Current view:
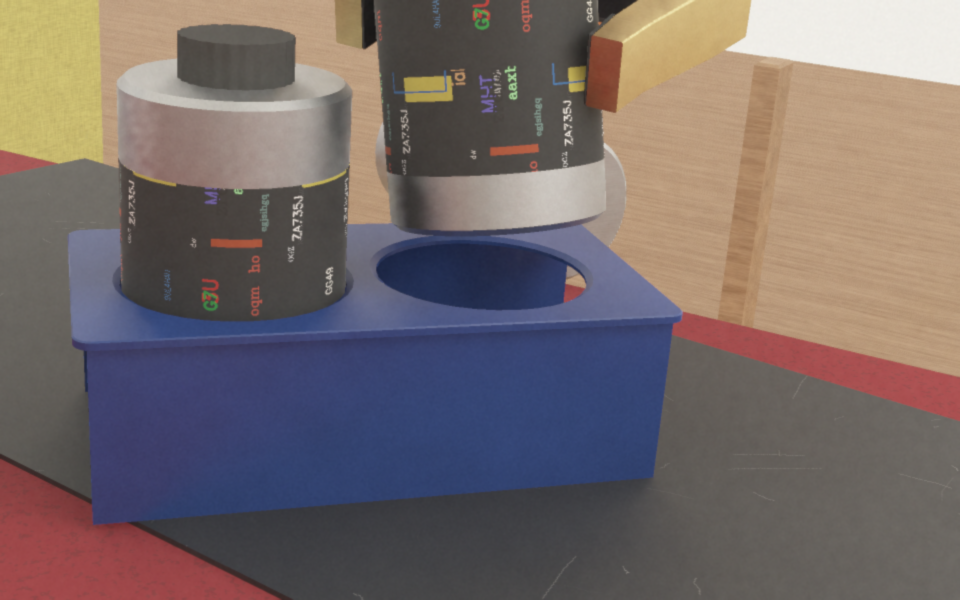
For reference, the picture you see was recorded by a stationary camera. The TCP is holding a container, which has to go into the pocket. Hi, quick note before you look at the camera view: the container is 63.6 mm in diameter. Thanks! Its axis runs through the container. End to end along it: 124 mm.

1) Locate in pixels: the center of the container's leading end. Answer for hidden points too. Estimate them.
[498, 220]
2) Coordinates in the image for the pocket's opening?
[481, 269]
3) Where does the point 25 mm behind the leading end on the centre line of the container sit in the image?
[493, 135]
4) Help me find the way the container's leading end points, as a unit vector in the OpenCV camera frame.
[0.06, 0.98, 0.20]
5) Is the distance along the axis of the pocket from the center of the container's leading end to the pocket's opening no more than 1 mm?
no
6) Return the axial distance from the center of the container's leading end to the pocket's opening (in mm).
18.7
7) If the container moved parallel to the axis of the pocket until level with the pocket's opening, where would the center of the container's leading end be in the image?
[493, 279]
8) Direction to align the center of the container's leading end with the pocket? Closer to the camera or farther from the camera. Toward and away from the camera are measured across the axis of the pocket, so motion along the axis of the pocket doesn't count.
farther
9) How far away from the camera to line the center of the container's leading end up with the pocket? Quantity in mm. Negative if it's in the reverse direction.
8.3
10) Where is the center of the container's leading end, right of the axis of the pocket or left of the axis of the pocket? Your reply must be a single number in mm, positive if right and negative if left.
4.0
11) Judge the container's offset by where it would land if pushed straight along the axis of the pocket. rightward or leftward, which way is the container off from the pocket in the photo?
rightward
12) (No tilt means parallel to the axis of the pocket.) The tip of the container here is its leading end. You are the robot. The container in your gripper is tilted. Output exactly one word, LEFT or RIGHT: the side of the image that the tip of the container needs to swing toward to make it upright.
LEFT
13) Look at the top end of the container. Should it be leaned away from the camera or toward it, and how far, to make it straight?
Toward the camera, 8.9 degrees
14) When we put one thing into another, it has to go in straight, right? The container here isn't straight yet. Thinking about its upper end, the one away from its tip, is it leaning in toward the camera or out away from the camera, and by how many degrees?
Out away from the camera, 8.9 degrees.
